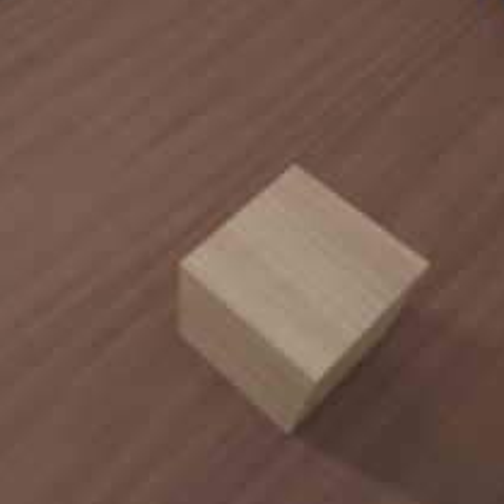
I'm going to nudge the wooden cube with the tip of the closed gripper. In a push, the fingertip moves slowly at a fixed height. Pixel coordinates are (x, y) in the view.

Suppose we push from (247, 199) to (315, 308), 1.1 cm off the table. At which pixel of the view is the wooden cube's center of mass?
(291, 302)

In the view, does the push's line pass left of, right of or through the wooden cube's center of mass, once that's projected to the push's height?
Right of it

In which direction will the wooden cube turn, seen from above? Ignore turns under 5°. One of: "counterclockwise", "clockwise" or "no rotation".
clockwise
